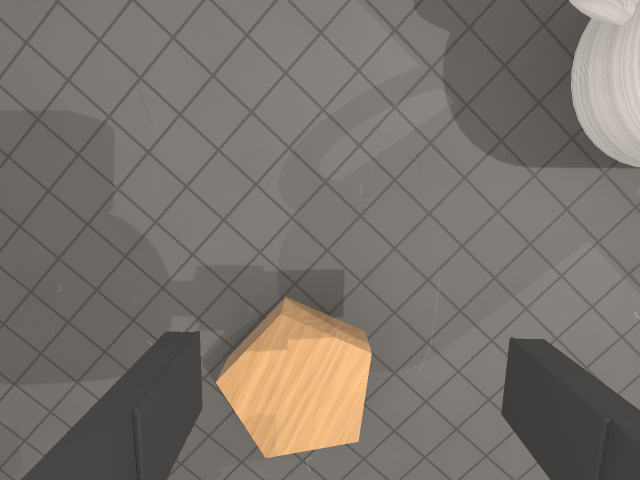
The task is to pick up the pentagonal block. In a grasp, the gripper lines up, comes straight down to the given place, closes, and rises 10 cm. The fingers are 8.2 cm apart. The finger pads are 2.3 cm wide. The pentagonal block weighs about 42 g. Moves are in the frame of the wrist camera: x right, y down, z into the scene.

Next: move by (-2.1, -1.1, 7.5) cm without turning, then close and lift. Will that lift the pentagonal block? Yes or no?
No

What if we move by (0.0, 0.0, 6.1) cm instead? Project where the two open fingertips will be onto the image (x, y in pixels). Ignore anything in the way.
(245, 322) and (436, 326)

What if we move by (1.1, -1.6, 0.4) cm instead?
(247, 306) and (538, 312)
